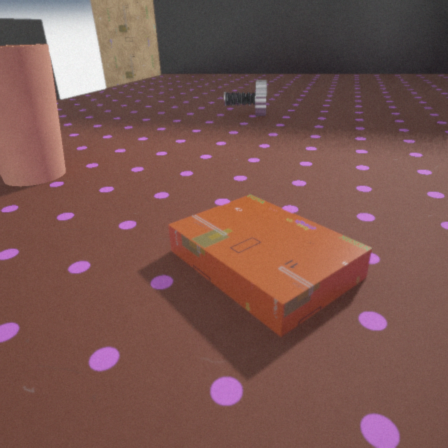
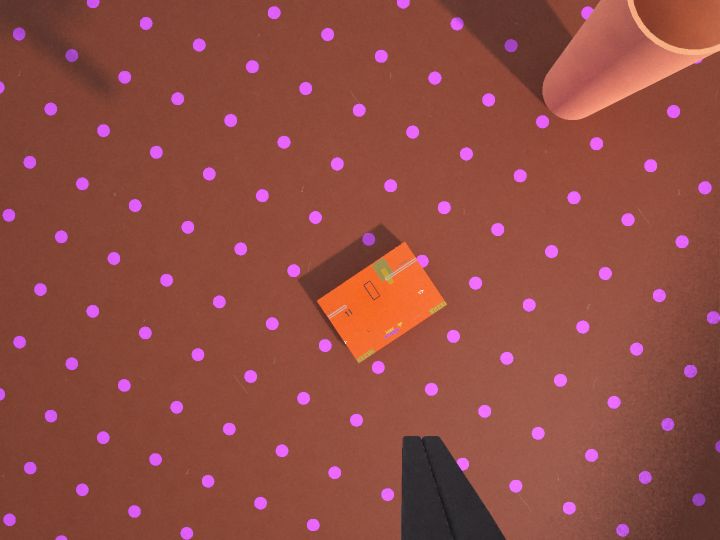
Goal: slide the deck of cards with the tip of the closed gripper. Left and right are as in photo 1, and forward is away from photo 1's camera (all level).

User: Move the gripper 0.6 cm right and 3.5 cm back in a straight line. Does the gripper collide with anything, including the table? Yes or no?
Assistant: No
